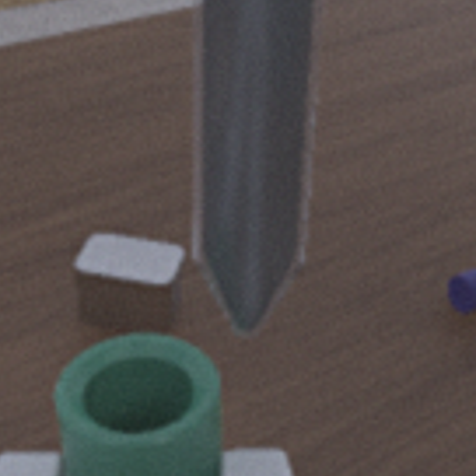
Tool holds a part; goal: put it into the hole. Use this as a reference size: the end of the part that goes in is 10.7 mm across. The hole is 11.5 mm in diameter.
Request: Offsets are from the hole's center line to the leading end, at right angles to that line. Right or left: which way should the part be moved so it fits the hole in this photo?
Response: left
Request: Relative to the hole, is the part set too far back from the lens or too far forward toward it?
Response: Too far back from the lens, 4.1 mm.
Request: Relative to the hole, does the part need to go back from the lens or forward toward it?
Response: Forward toward the lens, 4.1 mm.
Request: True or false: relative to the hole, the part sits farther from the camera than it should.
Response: True
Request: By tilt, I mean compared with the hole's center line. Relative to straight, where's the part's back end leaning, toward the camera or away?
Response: It's leaning toward the camera.
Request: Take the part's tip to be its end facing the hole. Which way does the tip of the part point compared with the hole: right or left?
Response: Left
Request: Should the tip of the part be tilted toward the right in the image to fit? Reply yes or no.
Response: yes
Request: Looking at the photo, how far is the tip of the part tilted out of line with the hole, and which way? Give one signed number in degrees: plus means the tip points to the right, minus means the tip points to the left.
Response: -1.9°
